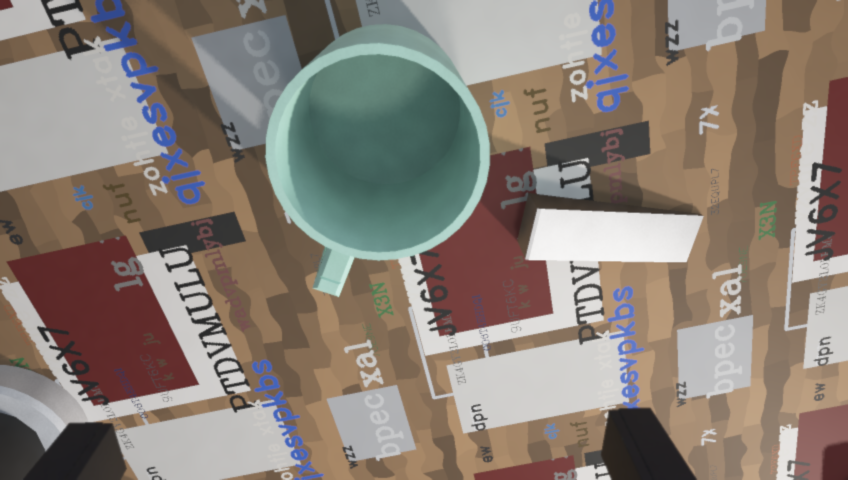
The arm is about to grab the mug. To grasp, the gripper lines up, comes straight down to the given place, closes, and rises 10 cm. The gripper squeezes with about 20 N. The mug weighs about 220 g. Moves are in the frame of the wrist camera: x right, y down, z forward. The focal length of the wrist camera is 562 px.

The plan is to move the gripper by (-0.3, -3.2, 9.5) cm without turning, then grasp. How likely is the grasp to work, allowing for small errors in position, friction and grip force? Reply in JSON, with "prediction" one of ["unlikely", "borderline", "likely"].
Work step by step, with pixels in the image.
Open fingertips: (245, 271) and (518, 266)
Their height above the table: 9.0 cm
Way in: clear.
Between the pads: nothing. They close 0.6 cm short of it.
Answer: {"prediction": "unlikely"}
